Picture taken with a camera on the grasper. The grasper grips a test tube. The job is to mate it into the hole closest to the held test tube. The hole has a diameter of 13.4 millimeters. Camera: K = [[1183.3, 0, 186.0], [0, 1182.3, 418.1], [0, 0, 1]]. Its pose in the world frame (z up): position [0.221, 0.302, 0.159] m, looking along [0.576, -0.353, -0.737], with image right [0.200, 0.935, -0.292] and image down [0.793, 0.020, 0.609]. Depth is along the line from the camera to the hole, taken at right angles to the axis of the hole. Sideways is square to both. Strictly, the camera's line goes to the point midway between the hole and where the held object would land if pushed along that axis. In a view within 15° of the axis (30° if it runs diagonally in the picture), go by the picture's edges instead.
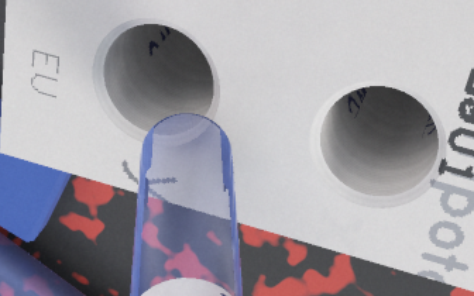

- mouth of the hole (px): (155, 84)
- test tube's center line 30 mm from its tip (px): (186, 285)
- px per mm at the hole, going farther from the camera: 7.7
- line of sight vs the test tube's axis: 24°
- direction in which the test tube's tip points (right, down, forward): [0.00, -0.60, 0.80]
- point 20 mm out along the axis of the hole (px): (94, 162)
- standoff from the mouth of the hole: 3.6 mm
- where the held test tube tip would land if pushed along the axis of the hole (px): (195, 139)
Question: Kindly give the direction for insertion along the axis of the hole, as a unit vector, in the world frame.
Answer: [0.00, 0.00, -1.00]
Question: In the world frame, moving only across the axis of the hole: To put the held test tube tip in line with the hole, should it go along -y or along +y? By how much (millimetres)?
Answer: -y, 3.4 mm
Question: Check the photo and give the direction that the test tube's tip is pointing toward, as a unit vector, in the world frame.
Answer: [-0.01, -0.30, -0.96]
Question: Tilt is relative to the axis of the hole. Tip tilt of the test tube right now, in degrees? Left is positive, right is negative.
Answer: +13°
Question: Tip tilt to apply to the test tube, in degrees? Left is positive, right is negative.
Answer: -13°
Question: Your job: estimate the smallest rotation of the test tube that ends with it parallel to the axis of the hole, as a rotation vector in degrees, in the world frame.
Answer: [17, -1, 0]
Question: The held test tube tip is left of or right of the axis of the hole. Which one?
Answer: right
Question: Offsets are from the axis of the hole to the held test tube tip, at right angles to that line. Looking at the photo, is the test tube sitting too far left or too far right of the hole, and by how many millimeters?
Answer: Too far right, 7.4 mm
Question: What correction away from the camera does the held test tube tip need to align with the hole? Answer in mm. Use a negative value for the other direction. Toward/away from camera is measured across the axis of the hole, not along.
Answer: -2.6
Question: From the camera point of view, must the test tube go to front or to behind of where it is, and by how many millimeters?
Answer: To front, 2.6 mm
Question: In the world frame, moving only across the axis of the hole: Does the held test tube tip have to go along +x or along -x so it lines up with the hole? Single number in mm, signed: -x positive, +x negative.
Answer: 7.1
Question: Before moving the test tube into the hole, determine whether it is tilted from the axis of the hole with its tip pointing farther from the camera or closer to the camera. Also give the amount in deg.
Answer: farther, 12°
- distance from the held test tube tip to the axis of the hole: 7.9 mm
